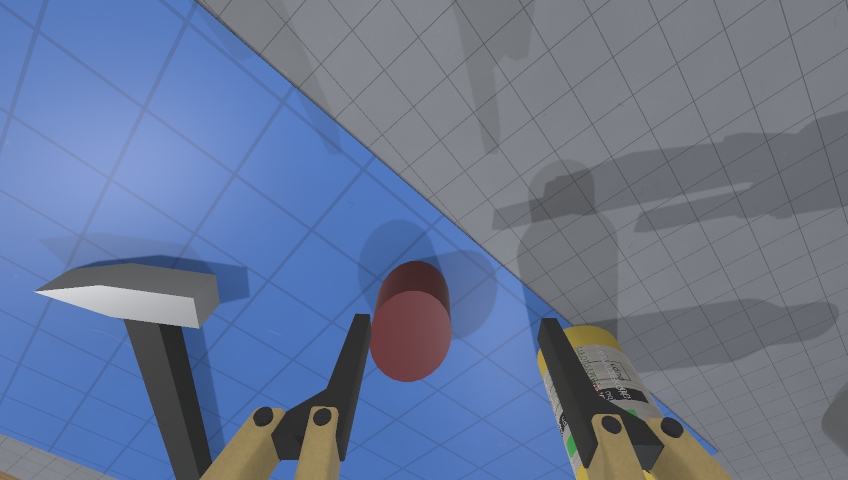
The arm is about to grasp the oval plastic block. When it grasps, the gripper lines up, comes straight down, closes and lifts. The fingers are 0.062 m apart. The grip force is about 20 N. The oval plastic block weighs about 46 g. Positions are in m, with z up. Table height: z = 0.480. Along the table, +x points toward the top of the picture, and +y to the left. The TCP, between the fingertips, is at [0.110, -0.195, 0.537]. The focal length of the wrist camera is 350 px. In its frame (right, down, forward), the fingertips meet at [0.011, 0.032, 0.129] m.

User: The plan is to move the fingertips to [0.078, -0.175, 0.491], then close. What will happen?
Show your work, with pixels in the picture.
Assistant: Open fingertips: [350, 310] and [467, 312]
Their height above the table: 0.011 m
Way in: clear.
The fingers overlap it by 0.015 m from their tips.
Width at the pads: 0.040 m
Once gripped, the pads press on it head-on.
Weight: about 46 g
Center of mass: [411, 322], 0.006 m horizontally from the middle of where it's gripped
The pads can hold that.
Answer: It's held firmly, and lifts cleanly.
